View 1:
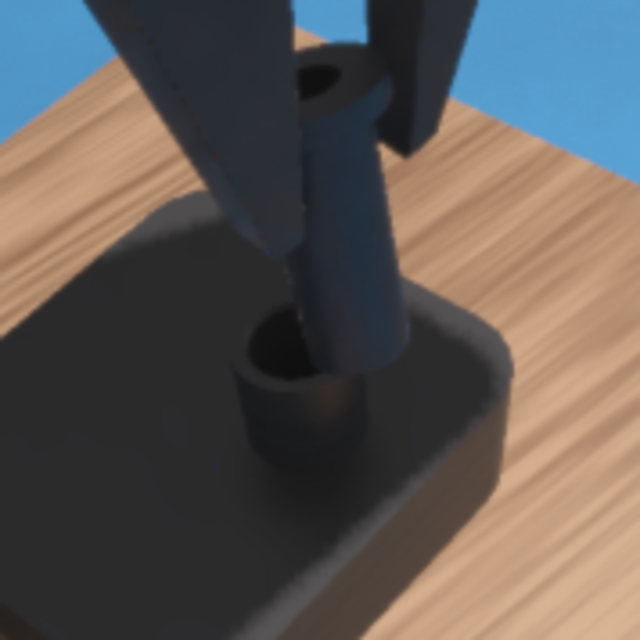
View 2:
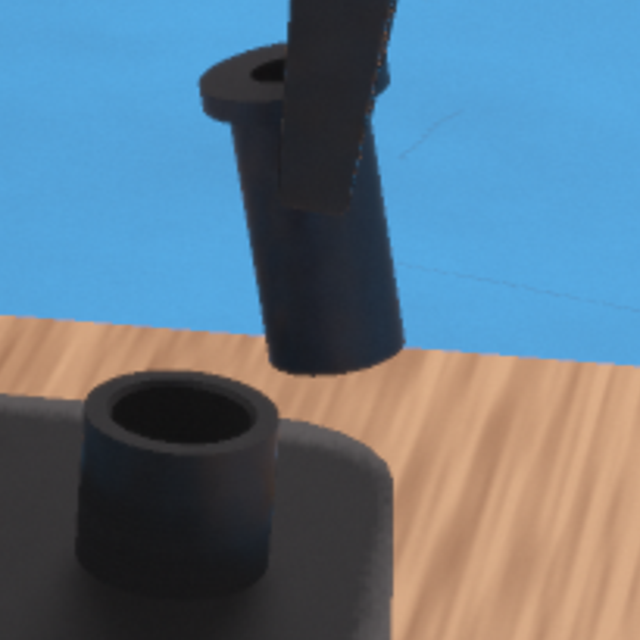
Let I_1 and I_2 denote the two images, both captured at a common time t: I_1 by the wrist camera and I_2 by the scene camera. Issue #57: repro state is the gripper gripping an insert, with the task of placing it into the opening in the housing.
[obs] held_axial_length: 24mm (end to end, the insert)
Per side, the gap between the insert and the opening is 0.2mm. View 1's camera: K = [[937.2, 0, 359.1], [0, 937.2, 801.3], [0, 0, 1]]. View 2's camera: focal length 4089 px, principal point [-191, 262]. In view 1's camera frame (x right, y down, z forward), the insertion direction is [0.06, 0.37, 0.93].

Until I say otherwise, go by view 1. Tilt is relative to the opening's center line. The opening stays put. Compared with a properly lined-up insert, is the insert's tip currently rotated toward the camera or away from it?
The tip is rotated 11° toward the camera.

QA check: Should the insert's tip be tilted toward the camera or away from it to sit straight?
The tip should be tilted 11° away from the camera.

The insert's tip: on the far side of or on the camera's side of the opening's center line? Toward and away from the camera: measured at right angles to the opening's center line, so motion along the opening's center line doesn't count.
Camera's side

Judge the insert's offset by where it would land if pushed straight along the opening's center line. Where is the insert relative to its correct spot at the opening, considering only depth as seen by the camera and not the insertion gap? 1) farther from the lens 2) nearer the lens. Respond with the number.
2

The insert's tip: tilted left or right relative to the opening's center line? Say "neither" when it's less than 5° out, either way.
Right

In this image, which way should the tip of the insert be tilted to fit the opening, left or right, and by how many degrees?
Left, 7 degrees
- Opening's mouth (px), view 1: [295, 340]
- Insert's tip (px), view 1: [359, 343]
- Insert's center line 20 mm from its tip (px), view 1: [313, 131]
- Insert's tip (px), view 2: [336, 349]
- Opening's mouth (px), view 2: [181, 411]
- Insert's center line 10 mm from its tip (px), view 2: [318, 232]
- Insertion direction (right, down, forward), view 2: [-0.03, 0.92, 0.40]
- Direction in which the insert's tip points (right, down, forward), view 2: [0.19, 0.93, 0.33]
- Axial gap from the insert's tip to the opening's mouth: 7.4 mm
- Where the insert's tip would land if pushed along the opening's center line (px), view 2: [329, 433]
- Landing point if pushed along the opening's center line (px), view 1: [363, 397]

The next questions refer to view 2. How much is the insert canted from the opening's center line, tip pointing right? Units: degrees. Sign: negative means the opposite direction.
13

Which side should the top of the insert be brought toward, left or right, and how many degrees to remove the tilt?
Right, 13°
